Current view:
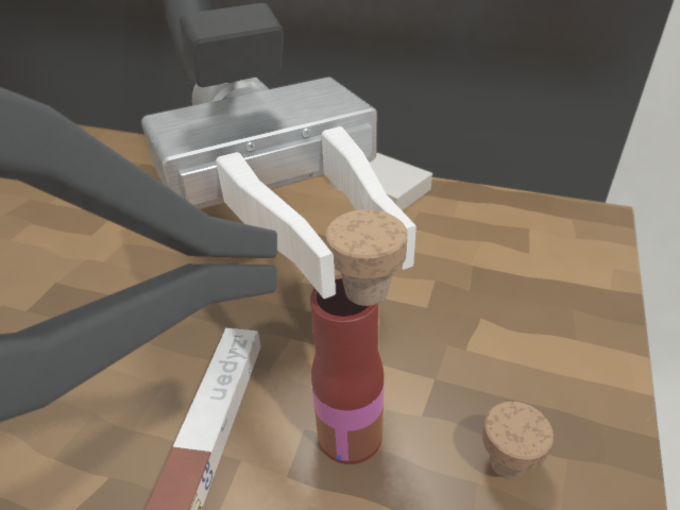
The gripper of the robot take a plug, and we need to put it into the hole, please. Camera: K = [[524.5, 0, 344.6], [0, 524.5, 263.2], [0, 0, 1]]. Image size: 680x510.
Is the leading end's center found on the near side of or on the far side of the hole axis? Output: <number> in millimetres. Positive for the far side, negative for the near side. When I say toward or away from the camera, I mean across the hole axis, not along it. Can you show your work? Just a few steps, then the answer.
Leading end at [366, 290], hole at [344, 296]
Gap along the axis ≈ 0.2 mm
Pushed straight in, it lands at [366, 291]
Its miss has a component of 5.1 px to the far side
Scale that way ≈ 1.46 px/mm
Offset = 5.1 / 1.46 = 3.5 mm
Final answer: +3.5

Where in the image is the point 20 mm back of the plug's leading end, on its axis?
[366, 257]

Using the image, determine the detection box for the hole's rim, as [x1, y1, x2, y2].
[316, 278, 371, 316]

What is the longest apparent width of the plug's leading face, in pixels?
43 px

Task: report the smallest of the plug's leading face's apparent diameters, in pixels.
29 px

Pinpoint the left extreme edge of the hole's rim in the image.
[316, 297]

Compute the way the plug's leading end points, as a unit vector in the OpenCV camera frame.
[0.03, 0.77, 0.64]

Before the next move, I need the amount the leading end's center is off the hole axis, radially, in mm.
11.2 mm
